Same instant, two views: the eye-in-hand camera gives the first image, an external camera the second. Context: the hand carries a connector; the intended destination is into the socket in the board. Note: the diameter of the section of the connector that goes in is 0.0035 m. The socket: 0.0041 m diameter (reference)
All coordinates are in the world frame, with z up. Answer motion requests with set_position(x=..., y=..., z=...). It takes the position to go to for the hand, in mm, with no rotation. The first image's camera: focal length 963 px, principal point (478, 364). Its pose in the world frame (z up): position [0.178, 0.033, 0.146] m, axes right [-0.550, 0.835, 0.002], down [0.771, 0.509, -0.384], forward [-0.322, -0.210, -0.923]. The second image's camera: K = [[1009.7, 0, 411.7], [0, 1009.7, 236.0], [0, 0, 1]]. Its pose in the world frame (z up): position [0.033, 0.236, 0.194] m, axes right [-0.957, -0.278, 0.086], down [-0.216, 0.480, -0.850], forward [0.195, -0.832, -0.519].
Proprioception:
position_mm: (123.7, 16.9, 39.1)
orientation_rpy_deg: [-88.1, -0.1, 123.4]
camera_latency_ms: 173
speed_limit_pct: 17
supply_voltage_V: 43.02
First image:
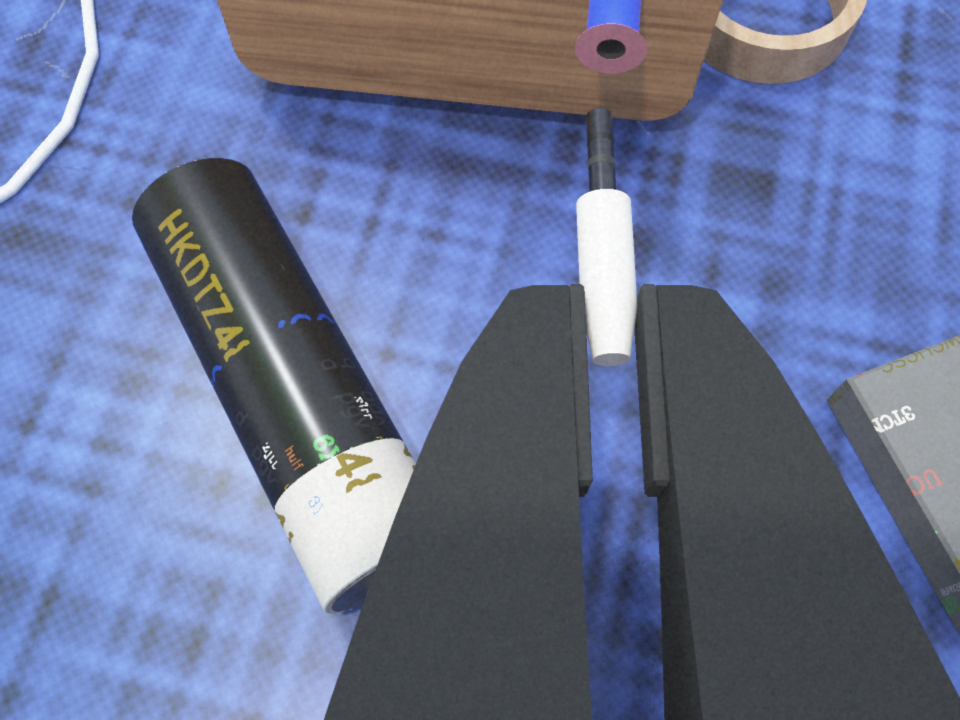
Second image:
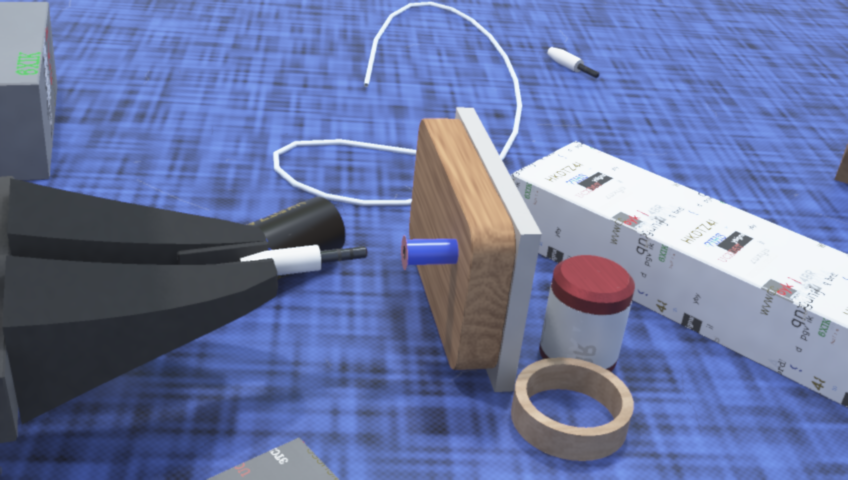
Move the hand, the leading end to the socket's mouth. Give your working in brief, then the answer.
Now at (123.7, 16.9, 39.1)
Move by (-10.1, -4.0, 0.0)
x: 123.7 - 10.1 = 113.6
y: 16.9 - 4.0 = 12.9
z: 39.1 + 0.0 = 39.1
Final answer: set_position(x=113.6, y=12.9, z=39.1)
